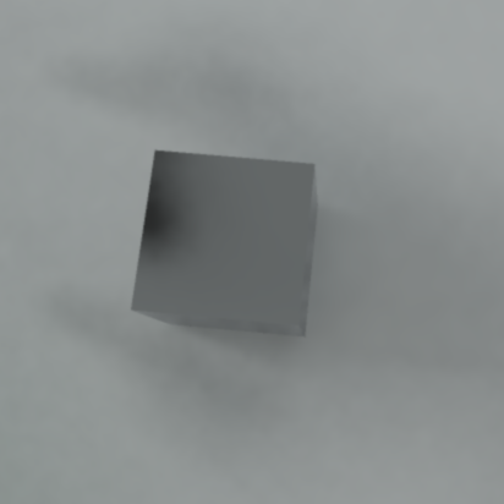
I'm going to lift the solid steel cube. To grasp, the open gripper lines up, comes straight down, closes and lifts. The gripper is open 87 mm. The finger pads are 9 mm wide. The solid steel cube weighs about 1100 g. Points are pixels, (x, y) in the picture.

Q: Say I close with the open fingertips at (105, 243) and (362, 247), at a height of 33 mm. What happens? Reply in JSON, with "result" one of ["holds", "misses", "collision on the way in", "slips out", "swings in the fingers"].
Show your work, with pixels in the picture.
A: Way in: clear.
The fingers overlap it by 18 mm from their tips.
Width at the pads: 51 mm
Once gripped, the pads press on it about 5° from head-on.
Weight: about 1100 g
Center of mass: (235, 250), 1 mm horizontally from the middle of where it's gripped
The pads can hold that.
Answer: {"result": "holds"}
